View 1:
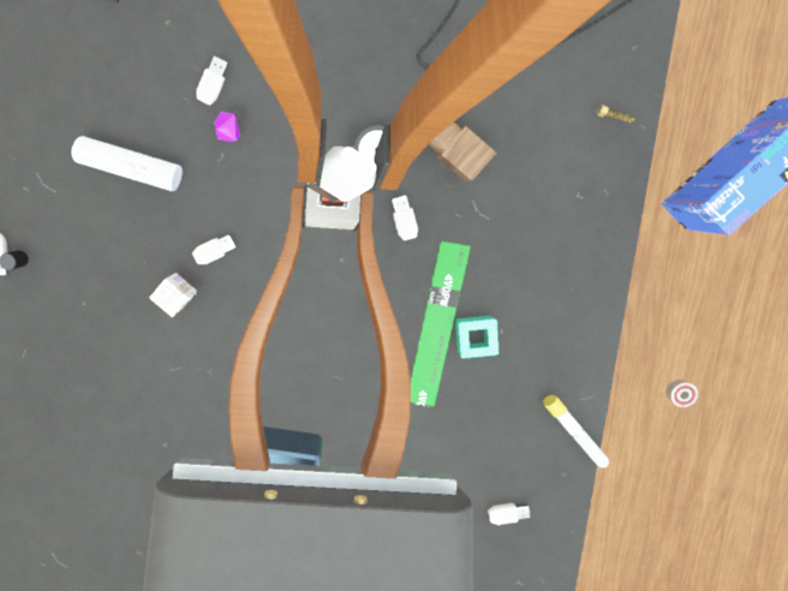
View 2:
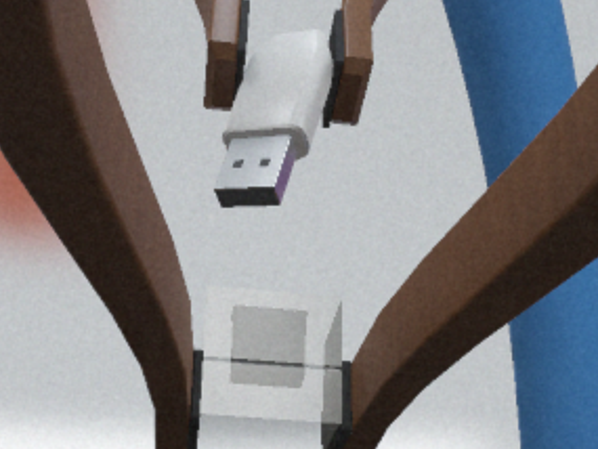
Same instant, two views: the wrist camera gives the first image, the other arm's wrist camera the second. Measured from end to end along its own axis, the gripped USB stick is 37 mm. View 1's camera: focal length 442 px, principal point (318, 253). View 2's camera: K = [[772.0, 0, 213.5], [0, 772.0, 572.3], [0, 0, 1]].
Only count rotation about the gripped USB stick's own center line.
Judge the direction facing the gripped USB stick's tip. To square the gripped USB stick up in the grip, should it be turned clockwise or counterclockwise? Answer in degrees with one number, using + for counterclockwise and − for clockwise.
-24
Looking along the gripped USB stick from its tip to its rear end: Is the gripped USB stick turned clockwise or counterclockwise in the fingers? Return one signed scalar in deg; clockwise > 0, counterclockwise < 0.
-24
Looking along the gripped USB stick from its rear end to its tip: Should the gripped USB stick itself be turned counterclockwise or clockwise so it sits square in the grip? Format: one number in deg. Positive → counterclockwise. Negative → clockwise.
24
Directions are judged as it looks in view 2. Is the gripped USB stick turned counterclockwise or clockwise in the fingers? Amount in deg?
Counterclockwise, 24°
